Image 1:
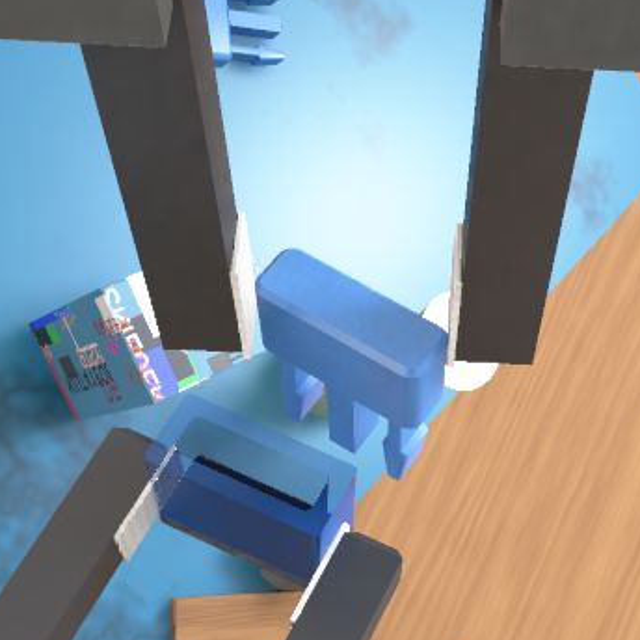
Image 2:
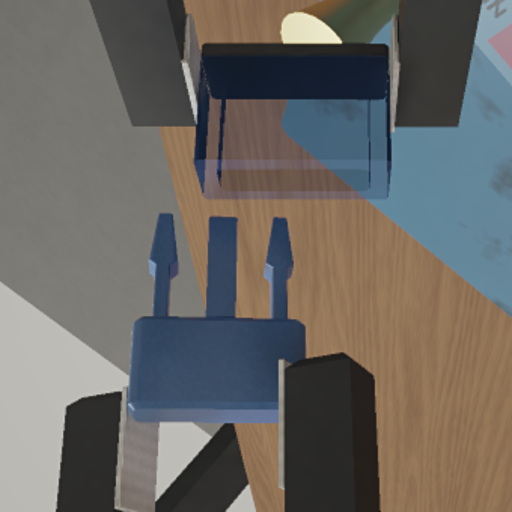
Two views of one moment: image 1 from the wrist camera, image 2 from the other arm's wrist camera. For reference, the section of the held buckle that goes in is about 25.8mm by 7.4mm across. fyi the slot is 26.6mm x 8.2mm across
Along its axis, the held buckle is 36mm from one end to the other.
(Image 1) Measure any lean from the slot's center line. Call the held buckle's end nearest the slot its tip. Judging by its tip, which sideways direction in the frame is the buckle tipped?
Right
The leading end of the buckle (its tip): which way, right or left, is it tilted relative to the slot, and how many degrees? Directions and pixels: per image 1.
Right, 2°
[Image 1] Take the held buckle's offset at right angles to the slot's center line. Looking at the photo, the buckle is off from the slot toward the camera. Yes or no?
No
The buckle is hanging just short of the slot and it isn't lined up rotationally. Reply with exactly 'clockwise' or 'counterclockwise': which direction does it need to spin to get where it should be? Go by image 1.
counterclockwise
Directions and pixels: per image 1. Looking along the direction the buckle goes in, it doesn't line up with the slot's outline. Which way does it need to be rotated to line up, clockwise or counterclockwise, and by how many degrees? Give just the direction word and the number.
counterclockwise 8
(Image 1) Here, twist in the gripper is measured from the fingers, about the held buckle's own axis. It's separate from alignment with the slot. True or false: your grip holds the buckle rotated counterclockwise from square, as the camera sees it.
False
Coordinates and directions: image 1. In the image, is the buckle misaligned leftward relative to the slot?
No
